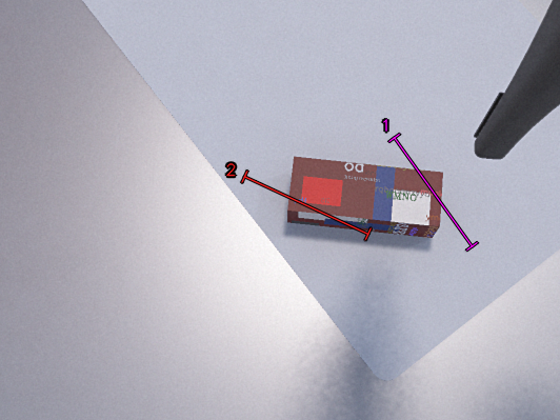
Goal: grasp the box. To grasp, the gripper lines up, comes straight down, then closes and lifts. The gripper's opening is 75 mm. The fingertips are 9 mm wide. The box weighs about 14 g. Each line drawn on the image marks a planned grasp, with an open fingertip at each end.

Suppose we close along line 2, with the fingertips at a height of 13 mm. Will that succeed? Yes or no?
No
